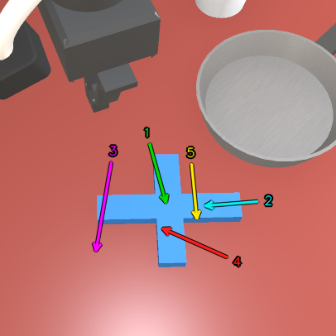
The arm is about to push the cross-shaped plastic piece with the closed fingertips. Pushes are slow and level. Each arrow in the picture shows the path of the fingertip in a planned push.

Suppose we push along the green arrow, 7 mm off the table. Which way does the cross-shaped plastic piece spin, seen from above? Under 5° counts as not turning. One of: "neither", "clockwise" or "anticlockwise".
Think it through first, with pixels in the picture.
The push goes from (149, 144) to (165, 202).
In the picture, it goes mostly down.
The center of mass is at (168, 208).
The push's line passes through the center of mass.
Pushing down, through the center of mass, slides it with almost no turn.
Answer: neither
